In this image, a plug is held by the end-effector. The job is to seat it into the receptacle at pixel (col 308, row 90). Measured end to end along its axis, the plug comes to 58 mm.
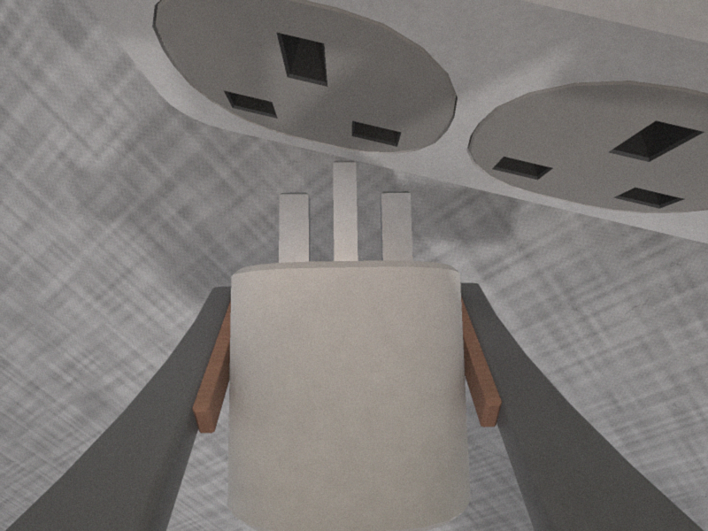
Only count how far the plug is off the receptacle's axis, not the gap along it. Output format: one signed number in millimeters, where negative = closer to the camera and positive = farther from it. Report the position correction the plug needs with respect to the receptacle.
-21.2

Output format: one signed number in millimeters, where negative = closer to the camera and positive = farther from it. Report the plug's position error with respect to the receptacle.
21.2

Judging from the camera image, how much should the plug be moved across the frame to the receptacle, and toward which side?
9.8 mm toward the left

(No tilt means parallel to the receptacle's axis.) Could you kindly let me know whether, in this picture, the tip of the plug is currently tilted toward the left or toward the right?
The tip is tilted toward the left.

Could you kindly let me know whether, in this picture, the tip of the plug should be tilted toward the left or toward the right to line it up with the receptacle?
The tip should be tilted toward the right.

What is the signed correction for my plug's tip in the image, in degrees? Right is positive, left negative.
14°
